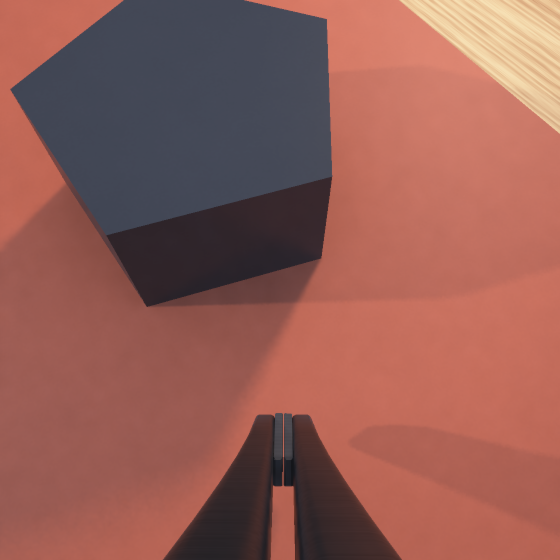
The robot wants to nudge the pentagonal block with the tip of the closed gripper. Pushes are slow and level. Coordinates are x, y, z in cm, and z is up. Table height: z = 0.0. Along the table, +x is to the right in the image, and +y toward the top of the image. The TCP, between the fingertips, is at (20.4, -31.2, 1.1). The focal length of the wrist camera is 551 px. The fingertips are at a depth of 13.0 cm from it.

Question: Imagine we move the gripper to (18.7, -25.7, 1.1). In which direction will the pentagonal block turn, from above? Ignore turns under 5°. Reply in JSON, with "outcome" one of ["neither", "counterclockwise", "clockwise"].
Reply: {"outcome": "neither"}

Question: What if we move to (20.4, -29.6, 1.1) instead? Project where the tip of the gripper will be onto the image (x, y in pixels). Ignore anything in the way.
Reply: (283, 360)

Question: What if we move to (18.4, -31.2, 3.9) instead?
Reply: (178, 396)
